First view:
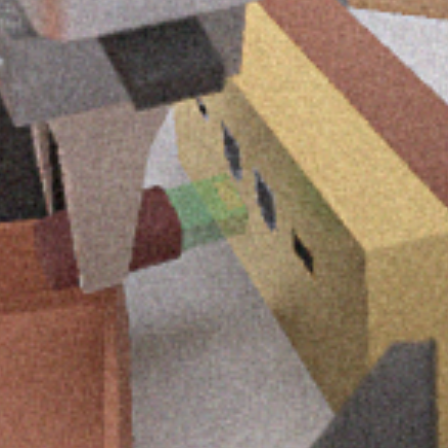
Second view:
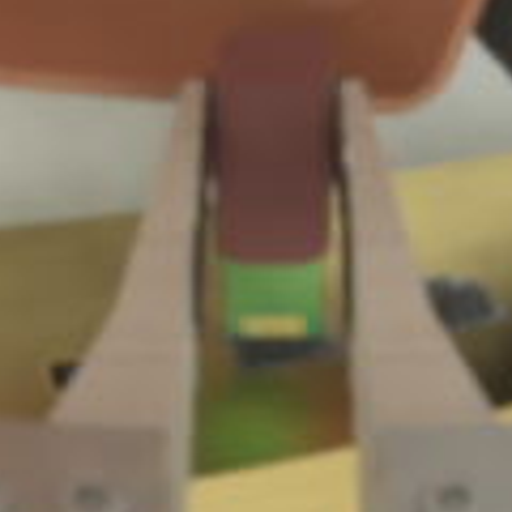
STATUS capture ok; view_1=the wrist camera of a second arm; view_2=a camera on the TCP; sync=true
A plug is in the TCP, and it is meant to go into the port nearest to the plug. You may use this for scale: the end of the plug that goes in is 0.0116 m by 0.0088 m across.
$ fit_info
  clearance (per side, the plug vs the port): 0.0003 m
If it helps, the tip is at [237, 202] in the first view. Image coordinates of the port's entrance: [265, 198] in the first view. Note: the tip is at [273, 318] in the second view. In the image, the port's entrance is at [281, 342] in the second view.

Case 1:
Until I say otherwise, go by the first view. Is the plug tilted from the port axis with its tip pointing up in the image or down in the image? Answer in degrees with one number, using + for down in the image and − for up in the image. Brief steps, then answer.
Tip at [237, 202]
30 mm back along its center line: [100, 240]
If it were straight, that would be at [96, 233]
The difference has a component of 8.3 px down in the image
At about 4.95 px/mm, that's 8.3 / 4.95 = 1.7 mm
Its back end leans asin(1.7 / 30) = 3° that way, so its tip points up in the image
Final answer: -3
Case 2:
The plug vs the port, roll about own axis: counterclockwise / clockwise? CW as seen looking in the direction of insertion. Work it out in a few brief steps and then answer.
Across its tip, its midline runs from [226, 183] to [248, 222]
Matched to the port, that would run from [226, 191] to [248, 214]
So it's rolled about 21° clockwise
Final answer: clockwise
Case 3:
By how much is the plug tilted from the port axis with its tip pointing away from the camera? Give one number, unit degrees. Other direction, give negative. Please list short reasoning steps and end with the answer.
If it were straight, the plug would be seen about 77° from end-on
It's seen about 72° from end-on
Its back end leans 77 - 72 = 5° closer to the camera, so its tip points farther from the camera
Final answer: 5
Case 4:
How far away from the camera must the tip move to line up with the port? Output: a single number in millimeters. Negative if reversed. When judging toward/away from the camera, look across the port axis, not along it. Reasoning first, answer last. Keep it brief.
The first view: tip at [237, 202], port at [265, 198]
The second view: tip at [273, 318], port at [281, 342]
Let g be the gap along the axis, d the offset away from the first view's camera, and s the offset downward in the first view
s ≈ -0.4 mm
In the first view it looks 6.0 mm out along the axis: 0.97 g + 0.24 d = 6.0
In the second view it looks -1.5 mm across the axis (right is positive): 0.55 d - 0.84 s = -1.5
Solving: g = 7.0 mm, d = -3.3 mm
Final answer: 3.3
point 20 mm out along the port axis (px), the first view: [174, 218]
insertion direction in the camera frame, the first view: [0.91, -0.22, 0.34]
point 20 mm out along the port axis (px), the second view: [298, 229]
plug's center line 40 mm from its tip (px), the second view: [273, 68]
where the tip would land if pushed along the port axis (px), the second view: [267, 355]
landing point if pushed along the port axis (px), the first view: [268, 195]
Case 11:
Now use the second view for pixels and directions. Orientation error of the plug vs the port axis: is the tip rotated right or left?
right
